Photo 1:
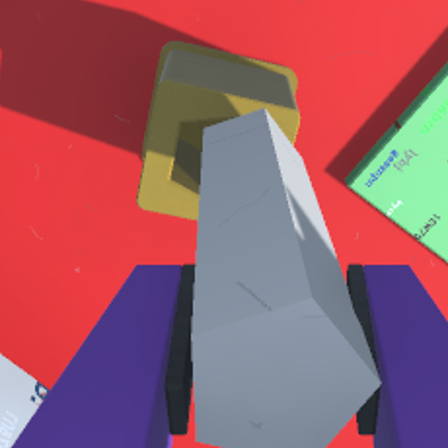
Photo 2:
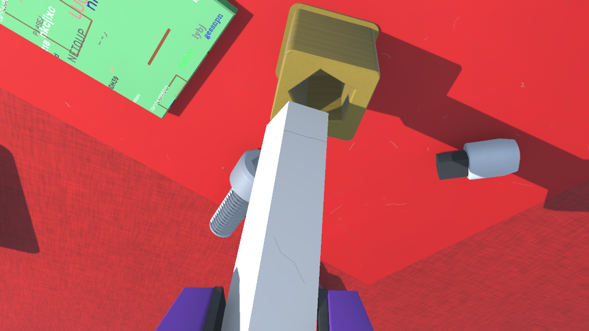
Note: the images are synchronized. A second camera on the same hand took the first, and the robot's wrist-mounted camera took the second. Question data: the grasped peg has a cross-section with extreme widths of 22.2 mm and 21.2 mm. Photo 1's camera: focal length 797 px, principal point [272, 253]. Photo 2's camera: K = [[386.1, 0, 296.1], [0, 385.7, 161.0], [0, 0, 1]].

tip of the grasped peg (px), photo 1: [248, 158]
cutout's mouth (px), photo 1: [216, 161]
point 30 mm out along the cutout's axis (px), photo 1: [214, 210]
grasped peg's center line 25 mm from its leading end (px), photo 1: [253, 196]
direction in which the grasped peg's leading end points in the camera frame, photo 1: [-0.07, -0.39, 0.92]
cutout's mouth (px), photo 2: [322, 99]
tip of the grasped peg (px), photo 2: [300, 127]
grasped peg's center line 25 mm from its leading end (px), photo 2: [292, 181]
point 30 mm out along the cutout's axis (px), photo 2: [319, 156]
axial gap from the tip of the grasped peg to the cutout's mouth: 11.1 mm
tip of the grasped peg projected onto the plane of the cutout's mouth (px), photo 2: [302, 108]
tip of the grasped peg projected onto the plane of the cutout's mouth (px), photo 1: [247, 143]

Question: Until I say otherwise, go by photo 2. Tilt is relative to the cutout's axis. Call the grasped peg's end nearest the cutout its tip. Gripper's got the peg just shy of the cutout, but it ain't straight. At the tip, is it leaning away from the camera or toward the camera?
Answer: Toward

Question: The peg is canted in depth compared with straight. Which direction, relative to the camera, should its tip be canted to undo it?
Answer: Away from the camera

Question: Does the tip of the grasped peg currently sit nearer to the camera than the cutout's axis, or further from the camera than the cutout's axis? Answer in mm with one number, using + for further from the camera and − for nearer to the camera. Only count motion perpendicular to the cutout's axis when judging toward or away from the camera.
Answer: 4.6

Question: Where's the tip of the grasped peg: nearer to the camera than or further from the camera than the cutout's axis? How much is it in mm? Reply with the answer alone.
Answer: 4.6 mm further

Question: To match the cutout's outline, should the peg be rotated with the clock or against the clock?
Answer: with

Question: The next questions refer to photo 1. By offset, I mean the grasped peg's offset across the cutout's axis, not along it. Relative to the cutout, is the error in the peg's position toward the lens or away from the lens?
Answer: Toward the lens

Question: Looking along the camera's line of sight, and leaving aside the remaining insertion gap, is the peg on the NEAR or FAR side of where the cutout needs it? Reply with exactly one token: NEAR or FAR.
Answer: NEAR
